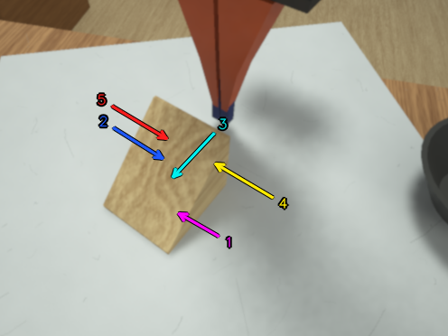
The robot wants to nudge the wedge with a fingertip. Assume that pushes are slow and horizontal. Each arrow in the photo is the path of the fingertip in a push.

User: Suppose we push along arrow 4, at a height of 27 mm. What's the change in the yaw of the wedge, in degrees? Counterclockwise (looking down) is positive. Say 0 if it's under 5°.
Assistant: 11
